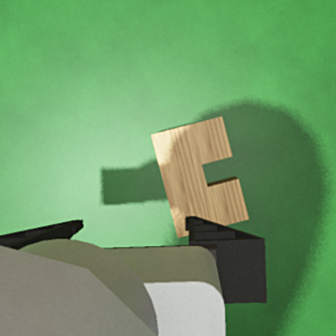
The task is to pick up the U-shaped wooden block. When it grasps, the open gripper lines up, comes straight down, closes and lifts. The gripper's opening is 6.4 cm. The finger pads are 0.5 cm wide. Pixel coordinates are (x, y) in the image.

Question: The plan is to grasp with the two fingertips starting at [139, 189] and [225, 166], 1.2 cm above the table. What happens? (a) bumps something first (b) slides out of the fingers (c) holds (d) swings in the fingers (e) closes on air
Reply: c
